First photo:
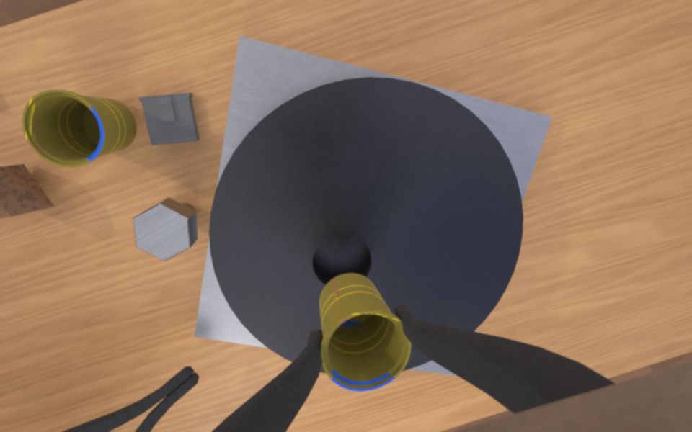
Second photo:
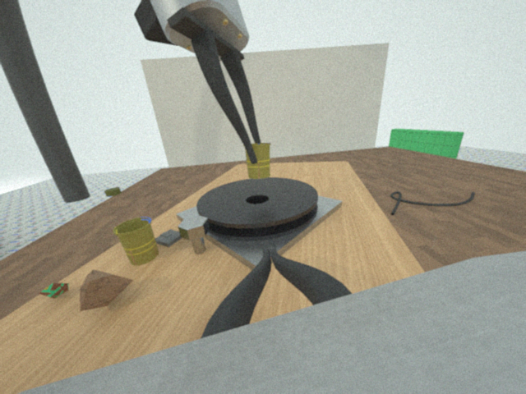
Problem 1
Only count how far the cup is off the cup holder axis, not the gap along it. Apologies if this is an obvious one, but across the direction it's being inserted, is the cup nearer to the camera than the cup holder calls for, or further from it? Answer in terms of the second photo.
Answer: nearer
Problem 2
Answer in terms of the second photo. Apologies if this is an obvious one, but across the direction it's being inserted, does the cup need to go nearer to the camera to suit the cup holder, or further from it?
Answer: further
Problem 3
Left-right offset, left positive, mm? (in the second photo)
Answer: -5 mm
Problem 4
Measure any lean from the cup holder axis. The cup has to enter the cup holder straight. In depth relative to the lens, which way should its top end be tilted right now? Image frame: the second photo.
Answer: Toward the lens
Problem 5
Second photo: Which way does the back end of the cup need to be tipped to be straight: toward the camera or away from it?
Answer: The back end needs to be tipped toward the camera.
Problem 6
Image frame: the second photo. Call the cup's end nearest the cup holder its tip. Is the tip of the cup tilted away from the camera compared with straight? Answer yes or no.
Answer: no
